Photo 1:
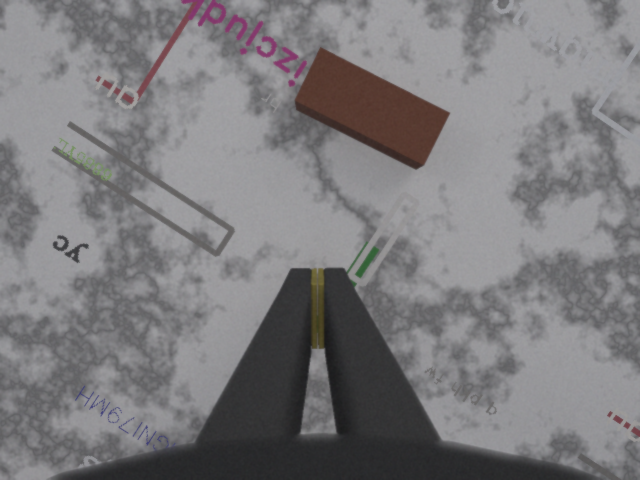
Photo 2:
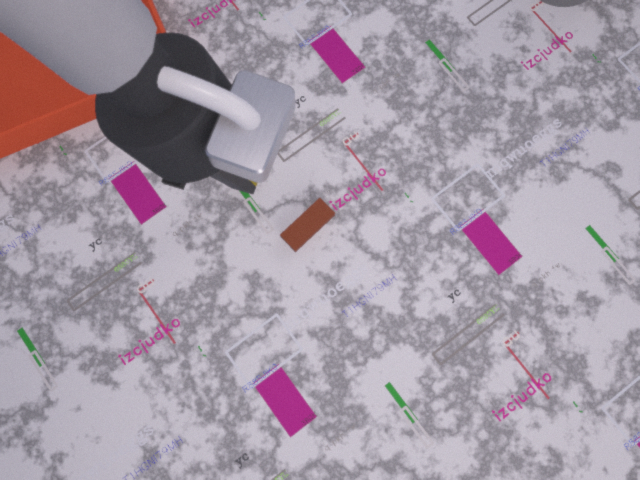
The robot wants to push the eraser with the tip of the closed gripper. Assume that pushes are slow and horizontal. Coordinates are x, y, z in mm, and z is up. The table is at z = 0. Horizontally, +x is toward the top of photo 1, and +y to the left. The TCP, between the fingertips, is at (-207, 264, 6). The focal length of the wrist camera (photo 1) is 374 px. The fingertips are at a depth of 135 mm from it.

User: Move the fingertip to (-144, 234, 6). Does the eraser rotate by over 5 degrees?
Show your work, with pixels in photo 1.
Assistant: The push goes from (317, 298) to (400, 124).
In photo 1, it goes mostly up.
The center of mass is at (370, 111).
The push's line passes right of the center of mass.
Pushing up, right of the center of mass, turns it counterclockwise.
Answer: Yes.

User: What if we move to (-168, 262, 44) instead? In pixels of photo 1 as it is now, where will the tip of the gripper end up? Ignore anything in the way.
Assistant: (325, 177)
